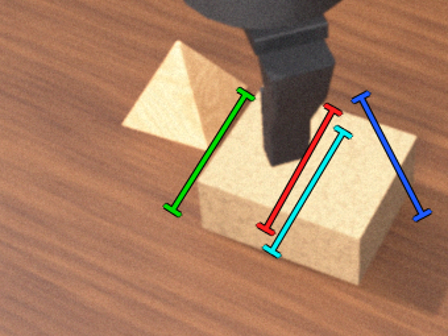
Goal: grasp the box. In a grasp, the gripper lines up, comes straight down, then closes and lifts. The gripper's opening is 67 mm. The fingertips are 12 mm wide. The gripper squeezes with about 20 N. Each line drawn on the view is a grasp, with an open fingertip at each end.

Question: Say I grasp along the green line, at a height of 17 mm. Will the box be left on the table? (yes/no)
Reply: yes
